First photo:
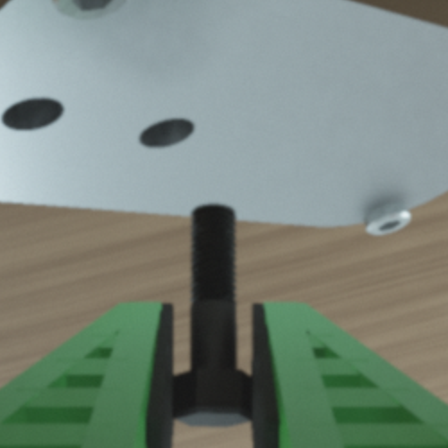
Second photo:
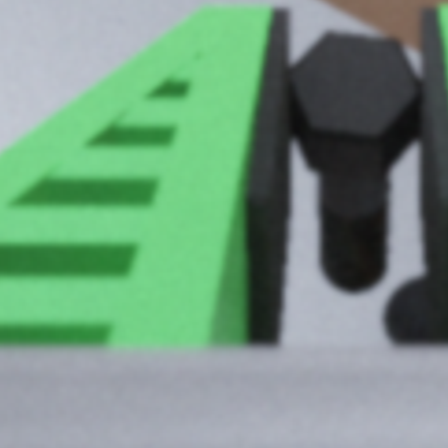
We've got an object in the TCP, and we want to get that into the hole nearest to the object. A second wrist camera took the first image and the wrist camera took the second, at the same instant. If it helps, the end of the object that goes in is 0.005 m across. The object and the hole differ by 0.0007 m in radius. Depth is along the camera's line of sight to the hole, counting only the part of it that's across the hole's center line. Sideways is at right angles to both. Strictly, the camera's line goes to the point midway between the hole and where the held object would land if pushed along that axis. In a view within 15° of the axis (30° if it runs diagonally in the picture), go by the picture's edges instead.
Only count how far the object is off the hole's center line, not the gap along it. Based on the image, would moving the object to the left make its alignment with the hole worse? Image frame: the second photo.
Yes

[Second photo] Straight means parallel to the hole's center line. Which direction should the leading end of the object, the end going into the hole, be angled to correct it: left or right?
right

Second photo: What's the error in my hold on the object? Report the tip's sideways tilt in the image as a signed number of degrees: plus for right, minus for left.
-14°
